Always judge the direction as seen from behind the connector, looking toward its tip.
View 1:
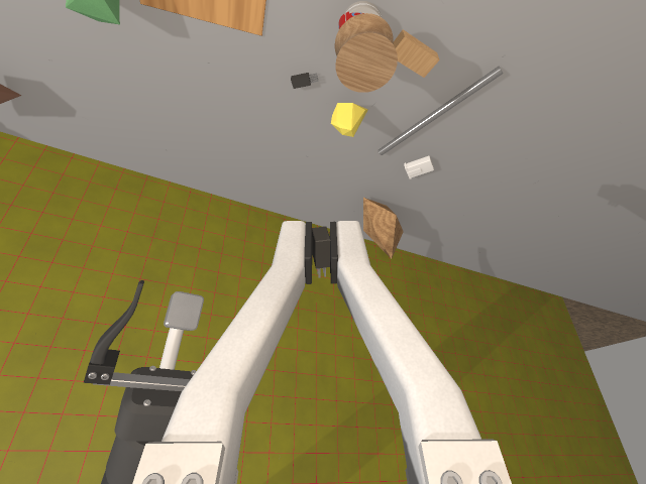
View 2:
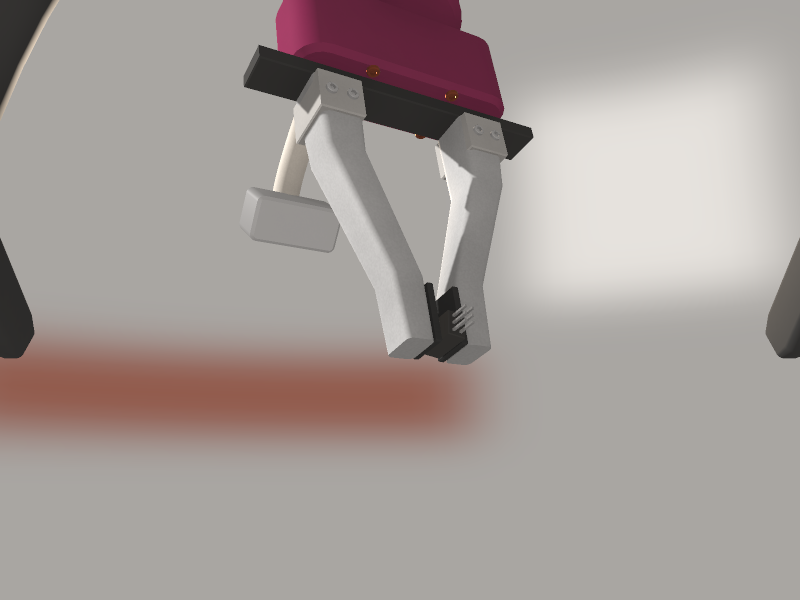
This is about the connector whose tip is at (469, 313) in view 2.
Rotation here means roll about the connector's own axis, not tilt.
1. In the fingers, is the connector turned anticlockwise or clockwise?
anticlockwise
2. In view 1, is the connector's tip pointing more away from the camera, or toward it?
away
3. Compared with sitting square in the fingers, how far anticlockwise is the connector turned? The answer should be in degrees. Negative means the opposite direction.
10
